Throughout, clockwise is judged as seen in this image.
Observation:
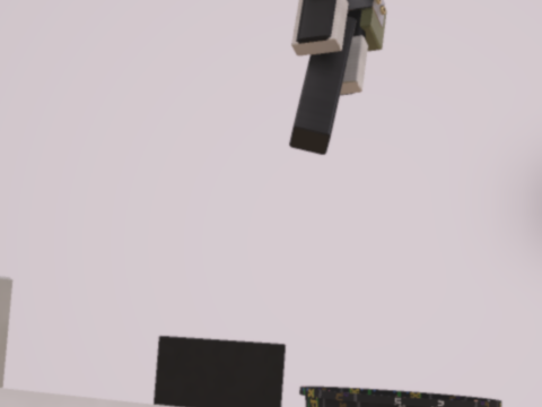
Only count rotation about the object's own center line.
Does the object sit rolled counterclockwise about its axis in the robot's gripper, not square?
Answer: No
